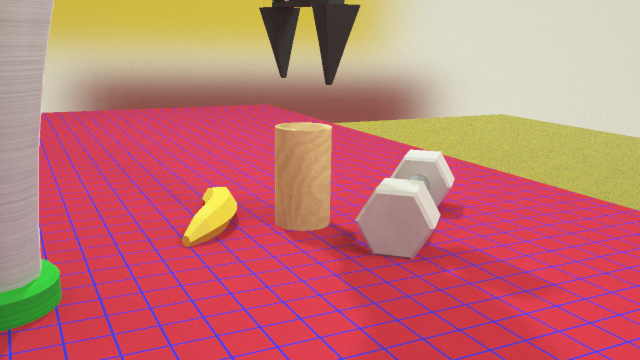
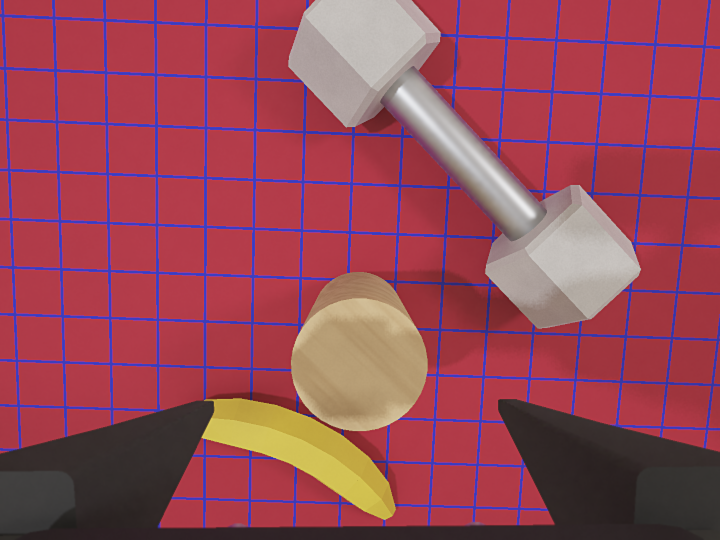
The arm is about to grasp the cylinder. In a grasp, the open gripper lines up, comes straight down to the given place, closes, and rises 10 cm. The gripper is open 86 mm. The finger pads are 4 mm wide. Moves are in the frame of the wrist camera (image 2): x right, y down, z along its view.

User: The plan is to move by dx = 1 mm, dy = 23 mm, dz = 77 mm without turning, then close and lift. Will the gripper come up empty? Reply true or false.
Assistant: true
